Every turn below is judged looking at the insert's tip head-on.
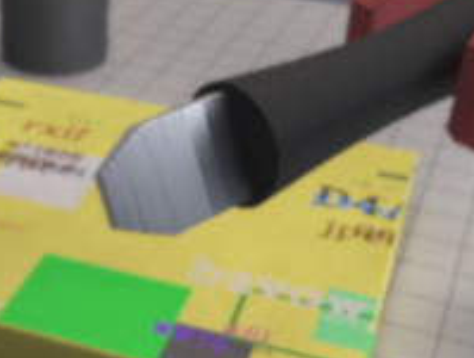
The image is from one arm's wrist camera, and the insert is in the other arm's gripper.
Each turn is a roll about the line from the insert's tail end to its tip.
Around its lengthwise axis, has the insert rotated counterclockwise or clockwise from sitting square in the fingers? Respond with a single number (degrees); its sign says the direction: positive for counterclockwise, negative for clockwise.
27
